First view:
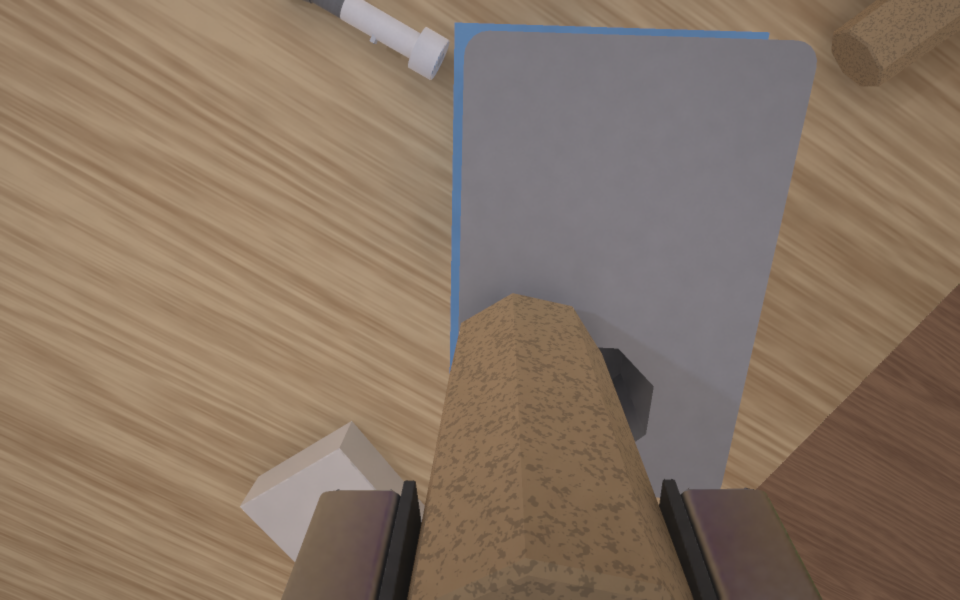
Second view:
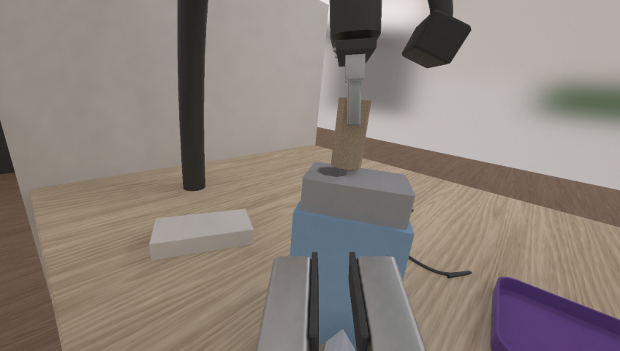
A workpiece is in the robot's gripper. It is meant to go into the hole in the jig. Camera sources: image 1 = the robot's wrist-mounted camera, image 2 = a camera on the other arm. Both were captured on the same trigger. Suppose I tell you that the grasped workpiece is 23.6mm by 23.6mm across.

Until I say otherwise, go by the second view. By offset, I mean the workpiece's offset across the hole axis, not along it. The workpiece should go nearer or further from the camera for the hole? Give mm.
Nearer, 10.5 mm.
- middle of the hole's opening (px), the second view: (332, 171)
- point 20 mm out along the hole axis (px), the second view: (335, 147)
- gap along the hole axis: 3.0 mm
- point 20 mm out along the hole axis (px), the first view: (601, 481)
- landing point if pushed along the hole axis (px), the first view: (523, 354)
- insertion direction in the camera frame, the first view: [0.04, -0.35, 0.94]
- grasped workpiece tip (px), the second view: (345, 166)
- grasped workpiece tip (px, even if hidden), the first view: (524, 362)
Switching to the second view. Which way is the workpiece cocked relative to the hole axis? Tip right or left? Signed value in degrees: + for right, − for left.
0
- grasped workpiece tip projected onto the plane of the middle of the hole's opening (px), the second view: (345, 169)
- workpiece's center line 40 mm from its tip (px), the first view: (538, 545)
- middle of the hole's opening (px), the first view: (582, 407)
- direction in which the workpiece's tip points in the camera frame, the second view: [-0.09, 0.95, 0.31]
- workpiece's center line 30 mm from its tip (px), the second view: (350, 130)
